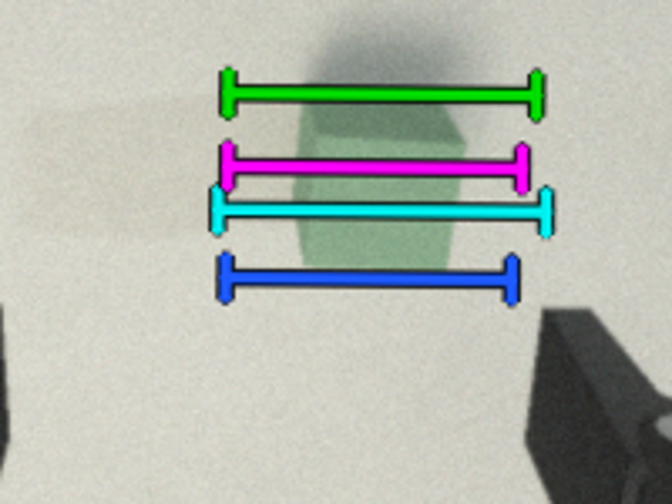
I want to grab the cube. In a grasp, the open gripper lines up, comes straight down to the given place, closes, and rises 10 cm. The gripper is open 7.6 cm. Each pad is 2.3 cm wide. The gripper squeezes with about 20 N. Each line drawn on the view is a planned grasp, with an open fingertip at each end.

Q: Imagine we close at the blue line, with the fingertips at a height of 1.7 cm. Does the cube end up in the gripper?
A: No.
